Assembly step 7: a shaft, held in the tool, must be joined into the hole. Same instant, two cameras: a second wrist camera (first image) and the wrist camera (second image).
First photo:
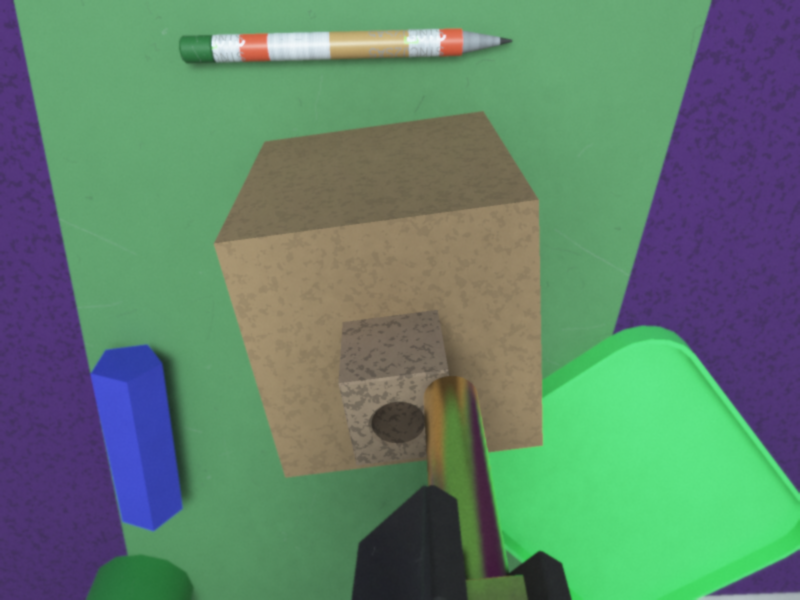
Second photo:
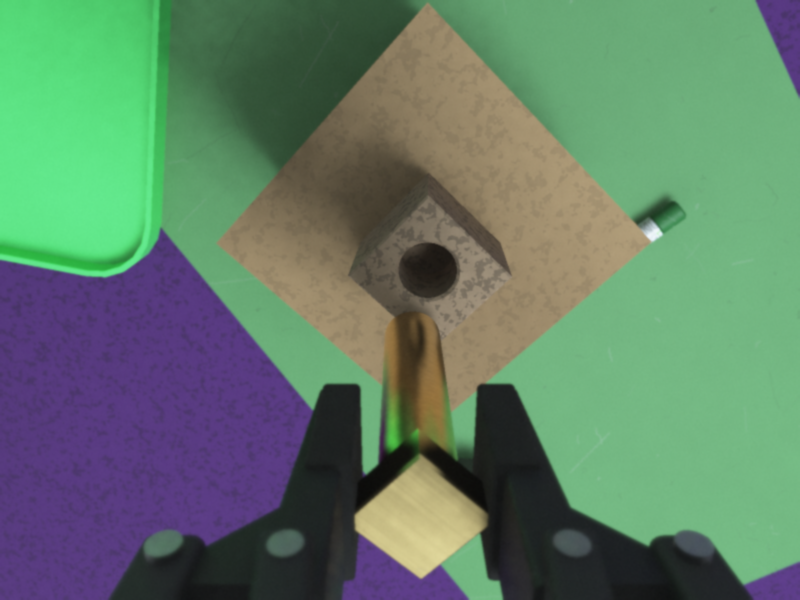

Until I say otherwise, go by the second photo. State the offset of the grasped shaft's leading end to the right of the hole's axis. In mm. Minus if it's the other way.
-3.1
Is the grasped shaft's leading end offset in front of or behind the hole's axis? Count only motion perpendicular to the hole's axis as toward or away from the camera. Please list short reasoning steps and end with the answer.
The second photo: tip at x=412, y=337, hole at x=427, y=271
The first photo: tip at x=450, y=398, hole at x=398, y=424
Let g be the gap along the axis, d the offset away from the second photo's camera, and s the offset to the right in the second photo
s ≈ -3.1 mm
In the second photo it looks 17.9 mm out along the axis: 0.33 g + 0.94 d + 0.03 s = 17.9
In the first photo it looks -6.4 mm out along the axis: 0.66 g - 0.54 d - 0.52 s = -6.4
Solving: g = 2.7 mm, d = 18.2 mm
=> behind
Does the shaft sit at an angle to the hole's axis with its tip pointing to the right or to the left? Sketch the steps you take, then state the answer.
Tip at x=412, y=337
50 mm back along its center line: x=416, y=442
If it were straight, that would be at x=404, y=443
The difference has a component of 12.5 px to the right
At about 5.04 px/mm, that's 12.5 / 5.04 = 2.5 mm
Its back end leans asin(2.5 / 50) = 3° that way, so its tip points to the left
=> left
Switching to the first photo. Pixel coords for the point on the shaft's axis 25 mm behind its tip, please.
x=457, y=461
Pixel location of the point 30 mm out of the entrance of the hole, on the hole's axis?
x=403, y=506
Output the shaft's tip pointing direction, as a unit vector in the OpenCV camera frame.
[0.00, -0.48, 0.88]
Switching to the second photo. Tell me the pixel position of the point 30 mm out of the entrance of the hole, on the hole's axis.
x=426, y=315
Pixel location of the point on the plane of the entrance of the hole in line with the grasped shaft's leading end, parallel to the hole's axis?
x=412, y=332
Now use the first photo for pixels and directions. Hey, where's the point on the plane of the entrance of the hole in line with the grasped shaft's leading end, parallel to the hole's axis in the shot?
x=449, y=392
